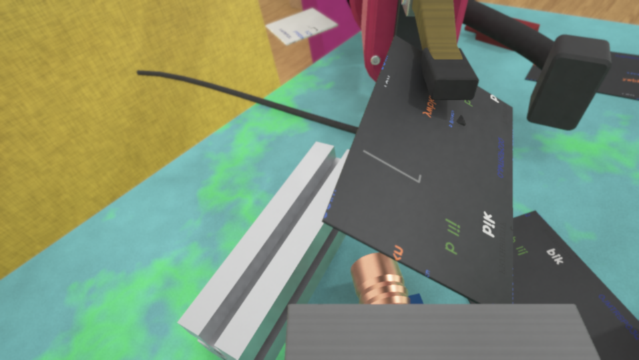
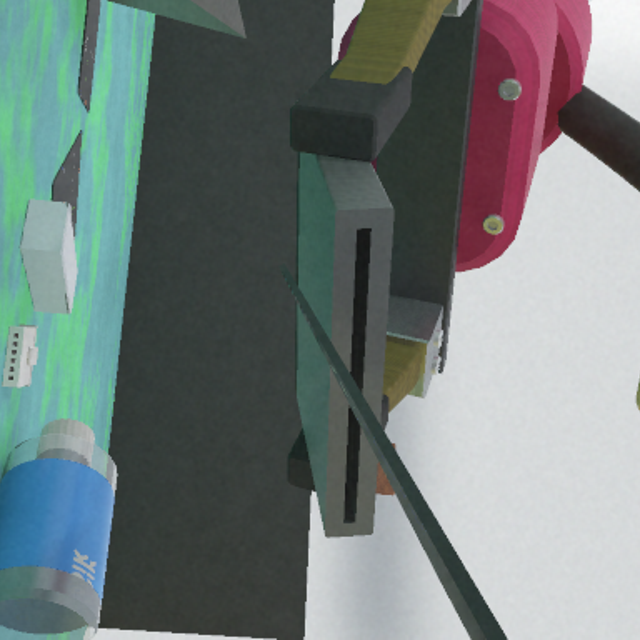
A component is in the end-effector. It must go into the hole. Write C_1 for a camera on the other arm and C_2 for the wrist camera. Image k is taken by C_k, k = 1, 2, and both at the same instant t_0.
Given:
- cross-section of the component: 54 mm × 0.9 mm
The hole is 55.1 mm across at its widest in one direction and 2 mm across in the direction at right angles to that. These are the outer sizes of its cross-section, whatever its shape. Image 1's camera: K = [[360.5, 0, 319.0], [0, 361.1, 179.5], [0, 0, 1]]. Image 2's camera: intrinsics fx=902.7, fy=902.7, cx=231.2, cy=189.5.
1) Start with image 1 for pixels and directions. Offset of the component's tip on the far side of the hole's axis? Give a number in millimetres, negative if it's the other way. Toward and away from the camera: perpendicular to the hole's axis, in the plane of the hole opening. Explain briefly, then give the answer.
Image 1: tip at (420, 273), hole at (427, 311)
Image 2: tip at (365, 429), hole at (356, 389)
Let g be the gap along the axis, d the offset away from image 1's camera, and s the offset to the right in image 1
s ≈ 0.1 mm
In image 1 it looks 8.5 mm out along the axis: 0.94 g - 0.34 d = 8.5
In image 2 it looks -0.3 mm across the axis (right is positive): -0.86 d + 0.51 s = -0.3
Solving: g = 9.2 mm, d = 0.4 mm
Answer: 0.4

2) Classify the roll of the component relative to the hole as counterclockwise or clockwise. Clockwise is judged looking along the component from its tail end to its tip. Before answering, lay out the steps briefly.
Across its tip, its midline runs from (327, 224) to (507, 319)
Matched to the hole, that would run from (319, 244) to (536, 306)
So it's rolled about 24° counterclockwise
Answer: counterclockwise

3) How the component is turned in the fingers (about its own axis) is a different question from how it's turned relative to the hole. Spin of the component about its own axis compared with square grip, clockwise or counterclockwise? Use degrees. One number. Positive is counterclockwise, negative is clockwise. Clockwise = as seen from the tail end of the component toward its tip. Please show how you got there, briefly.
Across its tip, its midline runs from (327, 224) to (507, 319)
Square in the fingers, that would run from (319, 246) to (538, 304)
So it's rolled about 27° counterclockwise
Answer: 27
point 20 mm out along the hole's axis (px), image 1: (412, 233)
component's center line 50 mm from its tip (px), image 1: (443, 134)
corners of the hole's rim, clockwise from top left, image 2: (356, 231), (371, 230), (355, 521), (343, 521)
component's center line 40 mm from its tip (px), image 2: (456, 595)
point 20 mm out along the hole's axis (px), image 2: (385, 487)
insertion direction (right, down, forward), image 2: [-0.07, -0.44, 0.89]
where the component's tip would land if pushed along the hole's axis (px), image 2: (353, 388)
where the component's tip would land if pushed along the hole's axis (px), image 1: (427, 311)
